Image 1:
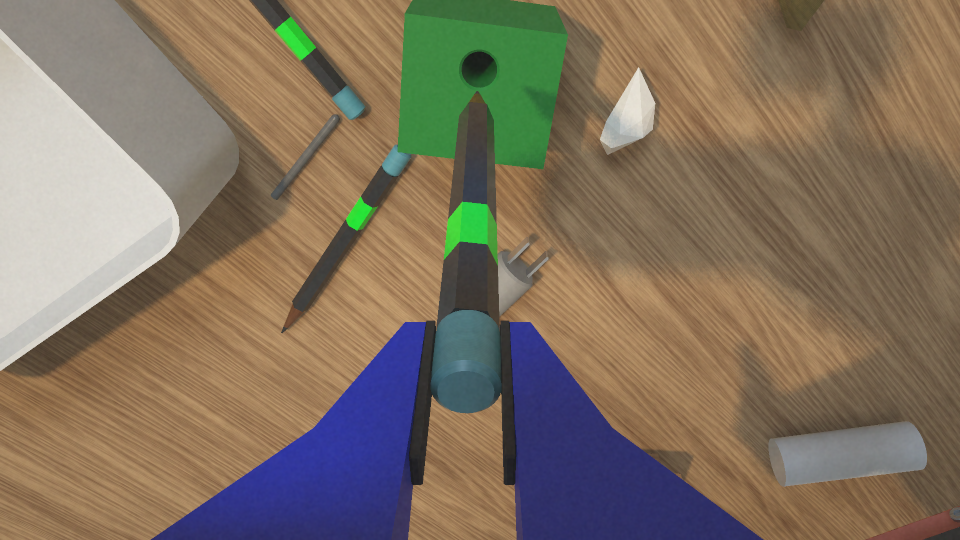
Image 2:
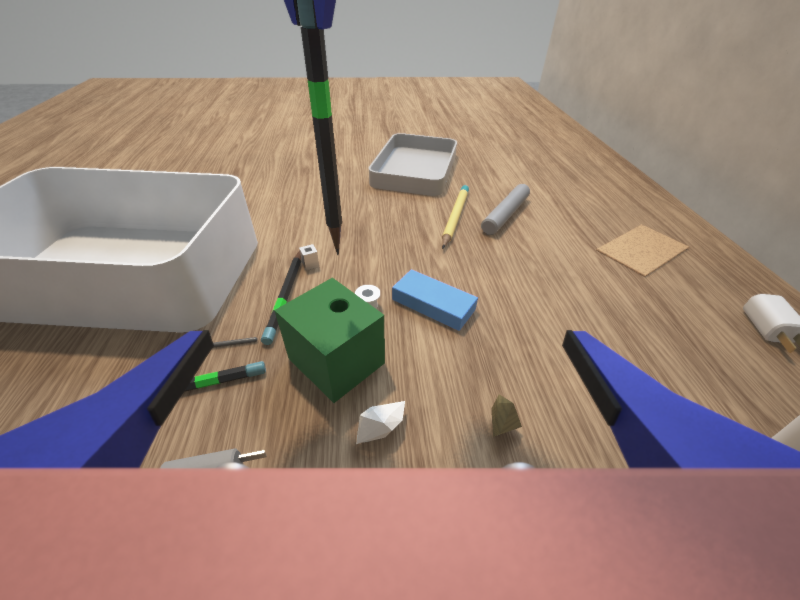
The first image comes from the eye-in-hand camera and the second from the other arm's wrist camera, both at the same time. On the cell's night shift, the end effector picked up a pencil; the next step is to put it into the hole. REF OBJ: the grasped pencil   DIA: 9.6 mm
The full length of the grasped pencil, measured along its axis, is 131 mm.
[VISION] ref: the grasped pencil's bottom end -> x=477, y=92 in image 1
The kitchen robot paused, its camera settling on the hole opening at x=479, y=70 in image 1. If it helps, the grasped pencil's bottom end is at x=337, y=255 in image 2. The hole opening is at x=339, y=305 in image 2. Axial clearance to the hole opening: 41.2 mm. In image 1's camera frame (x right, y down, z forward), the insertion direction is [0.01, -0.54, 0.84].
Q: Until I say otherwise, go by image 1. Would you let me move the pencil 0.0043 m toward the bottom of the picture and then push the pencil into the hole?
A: Yes. It's already straight, so go ahead.
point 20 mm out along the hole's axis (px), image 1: x=478, y=86
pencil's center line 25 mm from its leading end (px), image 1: x=476, y=120
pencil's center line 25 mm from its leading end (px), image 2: x=334, y=220
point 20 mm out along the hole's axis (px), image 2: x=336, y=283
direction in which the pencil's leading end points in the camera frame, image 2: [-0.02, 0.72, 0.69]
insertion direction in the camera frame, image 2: [-0.02, 0.73, 0.69]
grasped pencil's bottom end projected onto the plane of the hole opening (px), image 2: x=343, y=302
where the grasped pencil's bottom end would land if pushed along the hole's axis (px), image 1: x=479, y=58

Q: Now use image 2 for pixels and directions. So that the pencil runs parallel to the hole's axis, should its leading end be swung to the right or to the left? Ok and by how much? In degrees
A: 0°
